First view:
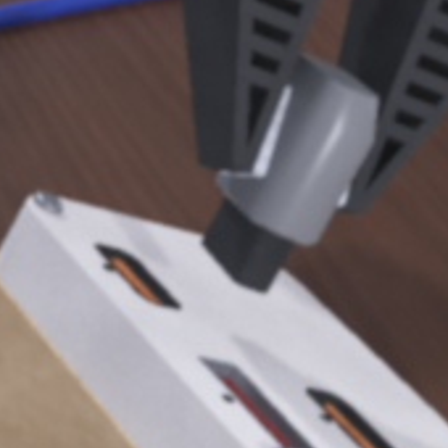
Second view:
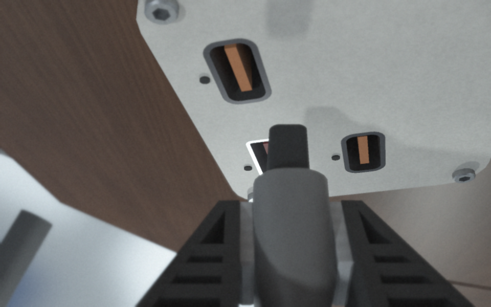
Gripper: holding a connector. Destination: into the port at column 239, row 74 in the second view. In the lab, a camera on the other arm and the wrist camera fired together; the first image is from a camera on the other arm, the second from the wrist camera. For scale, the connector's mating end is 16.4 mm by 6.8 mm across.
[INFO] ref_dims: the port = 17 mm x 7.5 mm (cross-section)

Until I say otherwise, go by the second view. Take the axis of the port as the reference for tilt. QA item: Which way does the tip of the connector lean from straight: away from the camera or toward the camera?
The tip leans 2.5° away from the camera.
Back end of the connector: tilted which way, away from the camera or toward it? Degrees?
Toward the camera, 2.5°
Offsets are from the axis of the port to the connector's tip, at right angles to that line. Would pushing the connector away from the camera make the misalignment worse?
Yes
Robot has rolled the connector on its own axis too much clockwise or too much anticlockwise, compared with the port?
clockwise
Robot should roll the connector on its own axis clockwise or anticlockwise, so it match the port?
anticlockwise
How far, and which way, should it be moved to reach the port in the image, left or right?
8.2 mm left
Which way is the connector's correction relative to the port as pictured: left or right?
Left
